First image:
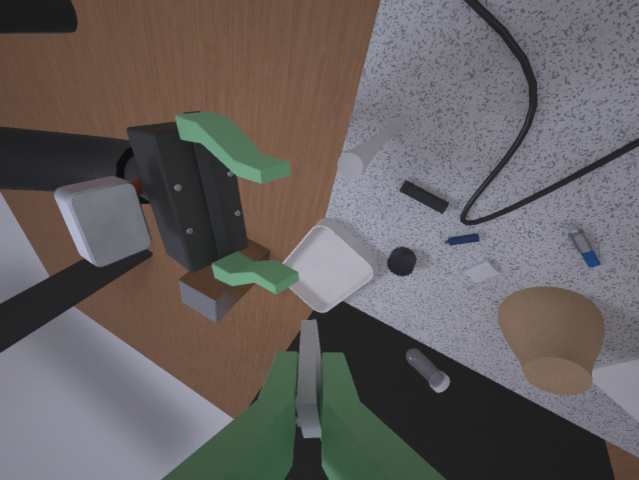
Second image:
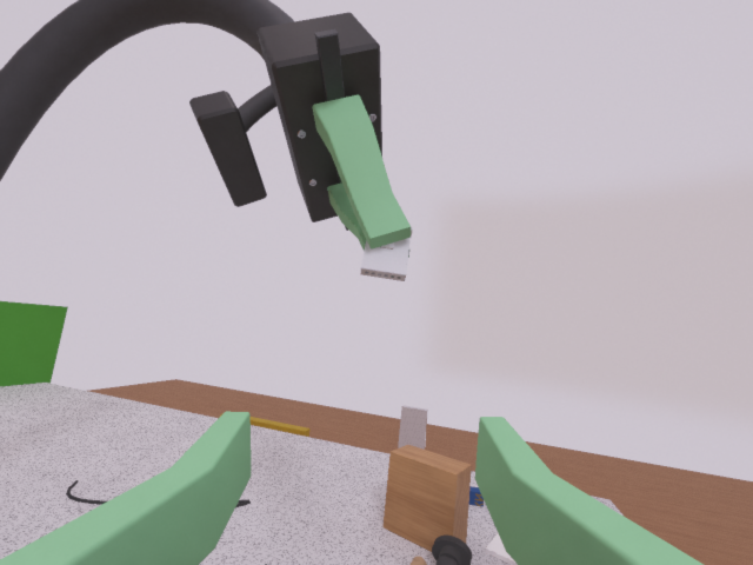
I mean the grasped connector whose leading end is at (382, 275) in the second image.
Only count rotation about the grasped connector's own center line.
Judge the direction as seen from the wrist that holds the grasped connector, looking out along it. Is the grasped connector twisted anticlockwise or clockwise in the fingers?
anticlockwise
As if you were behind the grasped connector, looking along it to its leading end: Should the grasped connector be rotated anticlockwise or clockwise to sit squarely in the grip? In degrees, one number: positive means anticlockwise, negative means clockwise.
-6
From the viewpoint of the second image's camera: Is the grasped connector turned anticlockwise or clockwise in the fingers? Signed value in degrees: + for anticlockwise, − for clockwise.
-6
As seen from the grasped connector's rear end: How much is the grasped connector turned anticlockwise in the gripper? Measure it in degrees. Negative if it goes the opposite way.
6
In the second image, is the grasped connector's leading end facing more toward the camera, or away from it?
toward
